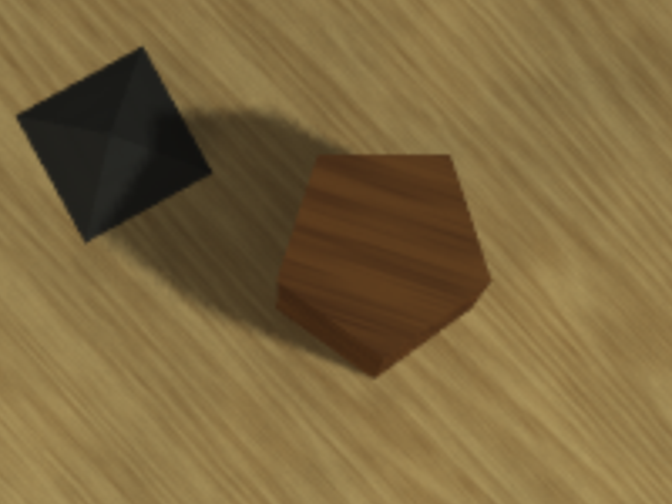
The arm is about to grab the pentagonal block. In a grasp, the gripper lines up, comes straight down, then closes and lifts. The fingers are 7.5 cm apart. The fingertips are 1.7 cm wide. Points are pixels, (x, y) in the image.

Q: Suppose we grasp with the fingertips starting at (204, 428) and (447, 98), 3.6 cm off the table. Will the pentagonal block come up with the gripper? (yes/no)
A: yes
